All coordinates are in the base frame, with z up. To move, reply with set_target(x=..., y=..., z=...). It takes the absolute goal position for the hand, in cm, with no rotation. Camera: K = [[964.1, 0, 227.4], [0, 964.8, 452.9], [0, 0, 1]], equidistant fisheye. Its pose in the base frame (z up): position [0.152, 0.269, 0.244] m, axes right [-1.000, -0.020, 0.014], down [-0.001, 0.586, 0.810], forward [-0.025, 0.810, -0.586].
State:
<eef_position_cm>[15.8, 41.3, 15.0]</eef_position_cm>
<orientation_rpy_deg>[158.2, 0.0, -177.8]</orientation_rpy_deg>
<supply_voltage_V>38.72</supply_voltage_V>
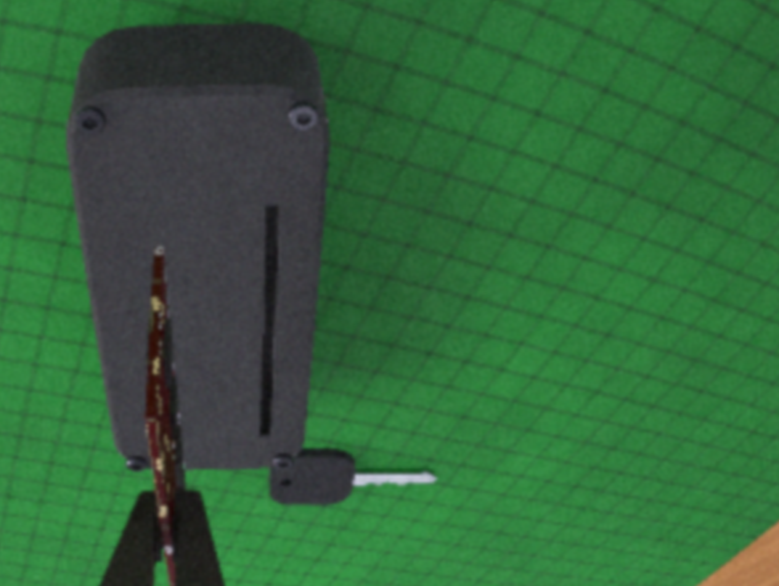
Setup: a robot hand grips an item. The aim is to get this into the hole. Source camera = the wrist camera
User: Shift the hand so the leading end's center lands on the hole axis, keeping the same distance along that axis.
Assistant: set_target(x=13.8, y=42.9, z=15.0)
